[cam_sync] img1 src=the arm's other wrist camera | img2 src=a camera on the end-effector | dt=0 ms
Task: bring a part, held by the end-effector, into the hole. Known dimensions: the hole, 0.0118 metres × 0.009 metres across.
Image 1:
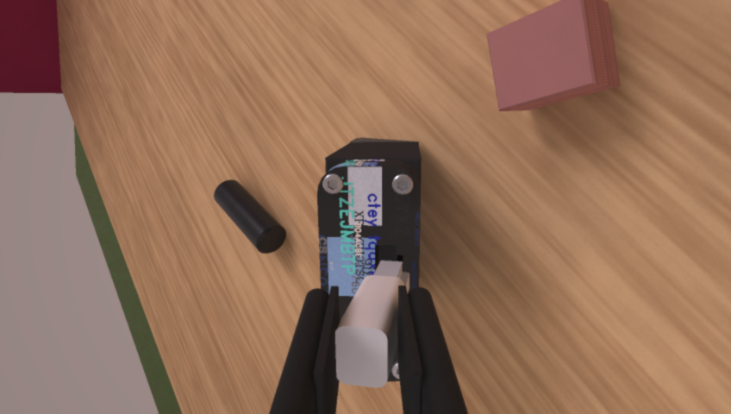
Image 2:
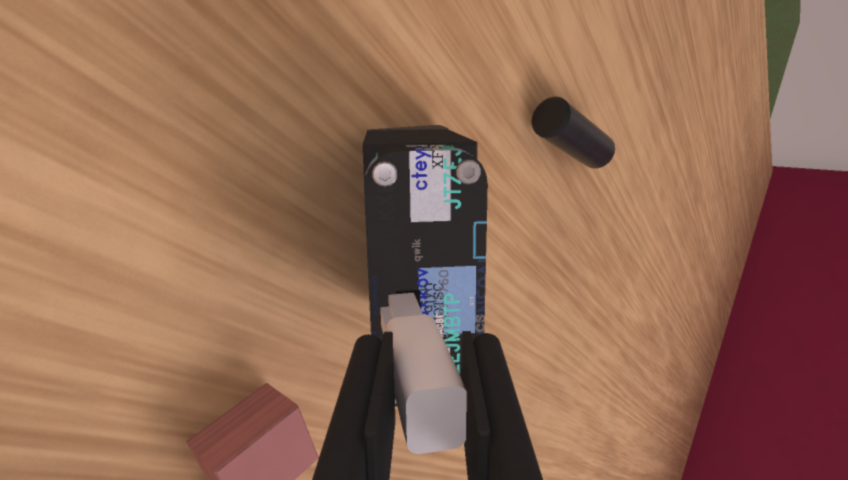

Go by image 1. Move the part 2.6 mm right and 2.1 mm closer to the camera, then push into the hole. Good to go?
Not yet. That move goes the wrong way. Swing the part's back end 6° right, pivoting on its leading end. Move the part 2.6 mm left and 2.1 mm closer to the camera. Then slide it straight in.

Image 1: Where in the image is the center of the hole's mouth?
(385, 262)

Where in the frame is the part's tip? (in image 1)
(391, 278)

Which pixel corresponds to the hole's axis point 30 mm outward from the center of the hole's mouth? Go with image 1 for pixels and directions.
(378, 304)

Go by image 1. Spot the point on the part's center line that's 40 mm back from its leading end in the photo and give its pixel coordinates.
(364, 347)

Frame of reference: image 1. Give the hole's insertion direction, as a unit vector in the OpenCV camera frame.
[0.10, -0.23, 0.97]

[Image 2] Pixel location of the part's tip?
(401, 313)

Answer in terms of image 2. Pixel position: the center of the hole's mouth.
(408, 309)

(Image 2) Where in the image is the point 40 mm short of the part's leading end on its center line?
(432, 407)

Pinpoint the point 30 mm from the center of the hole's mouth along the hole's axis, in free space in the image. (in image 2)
(416, 366)

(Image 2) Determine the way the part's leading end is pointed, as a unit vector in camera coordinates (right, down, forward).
[-0.20, -0.29, 0.94]

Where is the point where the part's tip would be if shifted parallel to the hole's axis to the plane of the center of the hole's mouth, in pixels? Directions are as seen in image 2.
(400, 302)

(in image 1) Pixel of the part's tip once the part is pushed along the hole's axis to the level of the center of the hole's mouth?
(392, 269)
